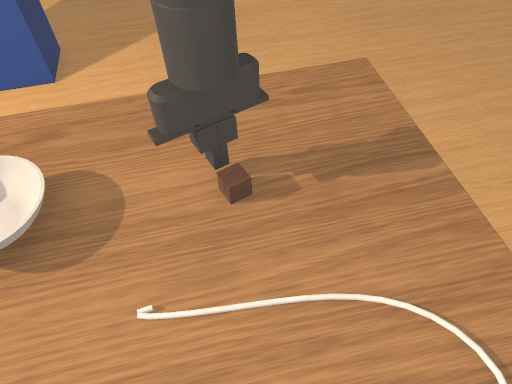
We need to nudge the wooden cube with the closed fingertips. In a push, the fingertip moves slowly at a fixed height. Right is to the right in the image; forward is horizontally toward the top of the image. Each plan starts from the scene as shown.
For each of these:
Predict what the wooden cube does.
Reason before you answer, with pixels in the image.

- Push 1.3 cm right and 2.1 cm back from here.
Center of mass: (234, 183)
Path: (217, 160) to (230, 176)
The line of the push goes through the center of mass.
That leaves almost no lever to turn it.
Answer: It slides along with almost no turn.

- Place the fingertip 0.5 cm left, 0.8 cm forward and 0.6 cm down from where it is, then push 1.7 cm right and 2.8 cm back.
Center of mass: (234, 183)
Path: (213, 159) to (230, 180)
The line of the push goes through the center of mass.
That leaves almost no lever to turn it.
Answer: It slides along with almost no turn.

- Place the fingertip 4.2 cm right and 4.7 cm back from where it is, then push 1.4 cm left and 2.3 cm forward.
Center of mass: (234, 183)
Path: (262, 198) to (246, 179)
Looking along the push, its line passes 1.1 cm right of the center of mass.
Pushing on the right turns it counterclockwise.
Answer: It slides, and turns counterclockwise by about 35° (seen from above).

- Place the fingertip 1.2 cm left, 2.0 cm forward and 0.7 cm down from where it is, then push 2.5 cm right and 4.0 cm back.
Center of mass: (234, 183)
Path: (207, 152) to (230, 181)
The line of the push goes through the center of mass.
That leaves almost no lever to turn it.
Answer: It slides along with almost no turn.

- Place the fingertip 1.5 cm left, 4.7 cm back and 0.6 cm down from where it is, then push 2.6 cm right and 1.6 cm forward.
Center of mass: (234, 183)
Path: (198, 204) to (228, 189)
The line of the push goes through the center of mass.
That leaves almost no lever to turn it.
Answer: It slides along with almost no turn.

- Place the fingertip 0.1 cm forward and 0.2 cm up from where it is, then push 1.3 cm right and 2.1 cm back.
Center of mass: (234, 183)
Path: (217, 158) to (230, 175)
The line of the push goes through the center of mass.
That leaves almost no lever to turn it.
Answer: It slides along with almost no turn.

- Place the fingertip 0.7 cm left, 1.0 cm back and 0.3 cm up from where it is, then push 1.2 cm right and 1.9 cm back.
Center of mass: (234, 183)
Path: (209, 166) to (220, 181)
Looking along the push, its line passes 1.1 cm right of the center of mass.
Pushing on the right turns it counterclockwise.
Answer: It slides, and turns counterclockwise by about 30° (seen from above).
